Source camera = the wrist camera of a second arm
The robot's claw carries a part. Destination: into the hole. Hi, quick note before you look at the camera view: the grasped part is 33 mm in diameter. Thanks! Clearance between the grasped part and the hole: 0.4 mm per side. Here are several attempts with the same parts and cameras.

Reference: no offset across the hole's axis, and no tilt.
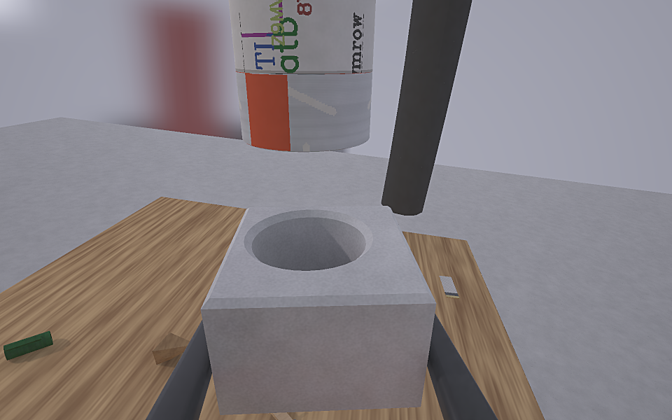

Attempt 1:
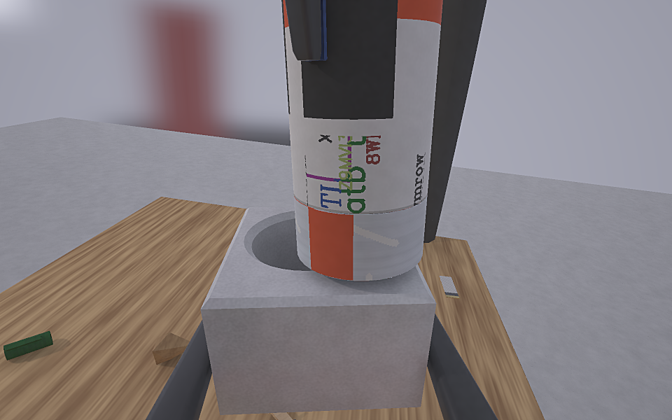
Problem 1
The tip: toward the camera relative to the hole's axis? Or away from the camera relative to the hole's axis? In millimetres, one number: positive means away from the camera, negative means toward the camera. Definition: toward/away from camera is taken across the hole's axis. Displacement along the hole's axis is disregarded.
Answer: -10.9
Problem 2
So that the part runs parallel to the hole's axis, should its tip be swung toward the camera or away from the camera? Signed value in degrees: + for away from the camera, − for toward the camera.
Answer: 3
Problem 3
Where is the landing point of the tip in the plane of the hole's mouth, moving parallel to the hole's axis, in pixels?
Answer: (358, 254)

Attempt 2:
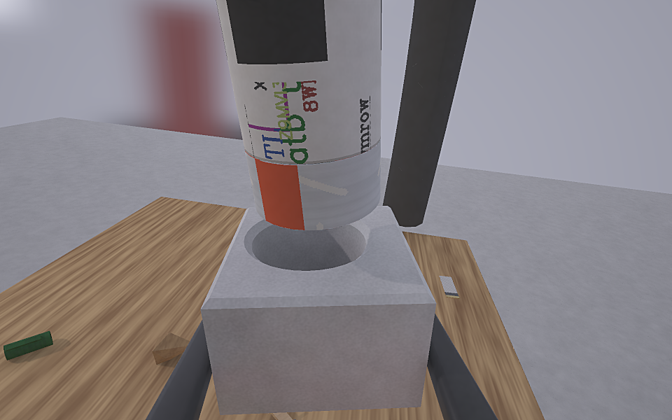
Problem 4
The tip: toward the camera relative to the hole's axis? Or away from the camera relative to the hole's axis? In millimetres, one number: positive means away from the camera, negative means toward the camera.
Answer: -5.6
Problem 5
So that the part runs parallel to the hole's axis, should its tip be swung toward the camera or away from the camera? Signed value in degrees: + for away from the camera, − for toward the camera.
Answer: -5
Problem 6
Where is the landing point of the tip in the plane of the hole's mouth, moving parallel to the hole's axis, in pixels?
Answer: (318, 244)

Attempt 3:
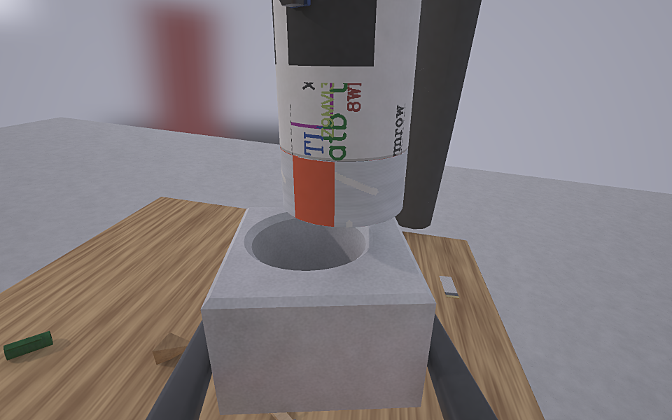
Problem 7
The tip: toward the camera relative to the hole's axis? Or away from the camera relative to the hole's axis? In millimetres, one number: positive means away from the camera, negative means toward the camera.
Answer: -2.4
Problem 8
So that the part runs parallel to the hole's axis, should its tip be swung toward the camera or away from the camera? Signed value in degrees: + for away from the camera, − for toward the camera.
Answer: 0
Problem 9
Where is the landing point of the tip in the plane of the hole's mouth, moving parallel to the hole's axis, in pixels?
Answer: (342, 238)

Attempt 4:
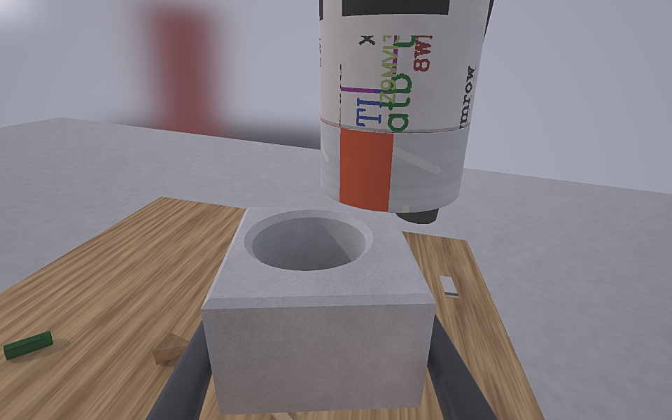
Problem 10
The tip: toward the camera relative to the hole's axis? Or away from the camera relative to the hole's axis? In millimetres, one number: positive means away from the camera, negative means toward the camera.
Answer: -10.9
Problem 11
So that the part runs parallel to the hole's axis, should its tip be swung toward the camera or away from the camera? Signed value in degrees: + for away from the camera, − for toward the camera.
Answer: 0
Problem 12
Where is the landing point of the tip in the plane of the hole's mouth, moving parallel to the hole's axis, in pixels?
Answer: (383, 255)
